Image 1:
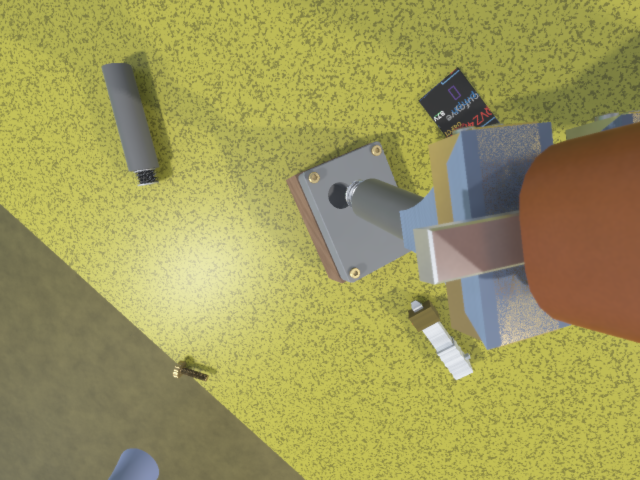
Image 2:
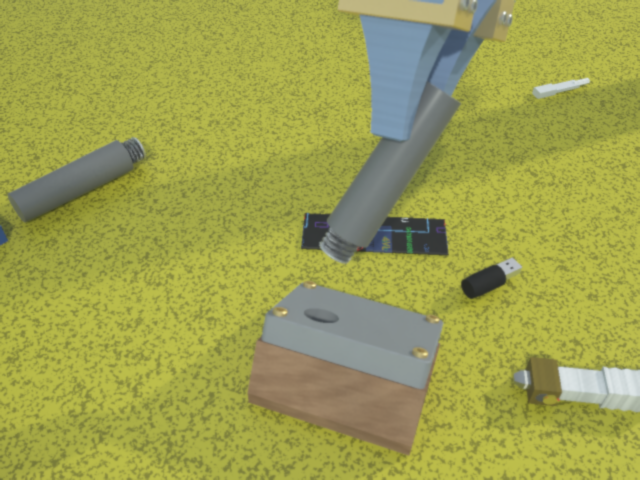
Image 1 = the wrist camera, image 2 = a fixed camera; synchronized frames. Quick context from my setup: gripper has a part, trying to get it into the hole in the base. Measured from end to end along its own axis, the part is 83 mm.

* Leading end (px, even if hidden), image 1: (357, 193)
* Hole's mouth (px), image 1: (340, 195)
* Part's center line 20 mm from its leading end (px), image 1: (379, 203)
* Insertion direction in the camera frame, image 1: [-0.31, -0.03, 0.95]
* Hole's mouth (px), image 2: (321, 315)
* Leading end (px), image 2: (333, 253)
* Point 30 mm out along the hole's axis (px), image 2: (333, 254)
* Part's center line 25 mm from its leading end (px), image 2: (364, 207)
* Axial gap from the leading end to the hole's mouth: 31.2 mm
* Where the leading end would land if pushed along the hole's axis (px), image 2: (320, 317)
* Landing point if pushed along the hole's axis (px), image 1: (336, 198)
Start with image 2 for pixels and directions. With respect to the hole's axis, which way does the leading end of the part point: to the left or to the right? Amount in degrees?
21° left
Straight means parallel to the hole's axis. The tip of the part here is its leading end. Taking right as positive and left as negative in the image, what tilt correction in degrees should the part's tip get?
21°
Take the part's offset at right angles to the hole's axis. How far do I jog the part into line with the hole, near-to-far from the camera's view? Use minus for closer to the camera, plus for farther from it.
+3.1 mm
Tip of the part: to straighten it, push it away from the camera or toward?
Toward
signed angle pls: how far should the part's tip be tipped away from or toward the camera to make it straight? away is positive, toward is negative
-3°
